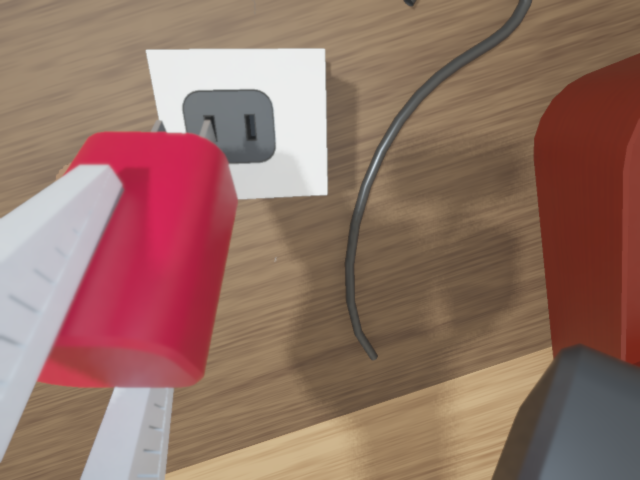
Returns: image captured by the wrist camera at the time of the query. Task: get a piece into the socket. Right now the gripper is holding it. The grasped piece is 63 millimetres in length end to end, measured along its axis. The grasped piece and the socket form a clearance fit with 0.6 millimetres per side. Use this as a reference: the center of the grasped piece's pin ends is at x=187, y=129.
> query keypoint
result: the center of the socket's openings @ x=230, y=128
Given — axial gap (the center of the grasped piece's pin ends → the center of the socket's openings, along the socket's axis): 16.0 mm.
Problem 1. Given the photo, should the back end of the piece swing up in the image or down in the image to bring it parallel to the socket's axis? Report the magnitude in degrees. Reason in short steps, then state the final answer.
Tip at x=187, y=129
50 mm back along its center line: x=123, y=295
If it were straight, that would be at x=94, y=146
The difference has a component of 165.7 px down in the image
At about 6.08 px/mm, that's 165.7 / 6.08 = 27.3 mm
Its back end leans asin(27.3 / 50) = 33° that way, so its tip points up in the image
=> 33 degrees up

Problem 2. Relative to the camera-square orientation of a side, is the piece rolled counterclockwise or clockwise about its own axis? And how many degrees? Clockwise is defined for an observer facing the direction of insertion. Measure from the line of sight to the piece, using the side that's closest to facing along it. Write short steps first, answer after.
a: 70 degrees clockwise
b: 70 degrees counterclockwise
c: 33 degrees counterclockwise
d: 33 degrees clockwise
Across its tip, its midline runs from x=161, y=129 to x=213, y=129
Square to the camera, that would run from x=160, y=116 to x=212, y=141
So it's rolled about 33° counterclockwise
=> c

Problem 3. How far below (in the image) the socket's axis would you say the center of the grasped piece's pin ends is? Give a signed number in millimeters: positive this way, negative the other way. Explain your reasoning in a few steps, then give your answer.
Tip at x=187, y=129, socket at x=230, y=128
Gap along the axis ≈ 16.0 mm
Pushed straight in, it lands at x=199, y=127
Its miss has a component of 1.3 px up in the image
Scale that way ≈ 3.3 px/mm
Offset = 1.3 / 3.3 = 0.4 mm
=> -0.4
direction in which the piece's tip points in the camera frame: [0.00, -0.81, 0.58]
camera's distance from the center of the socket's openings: 11.6 cm
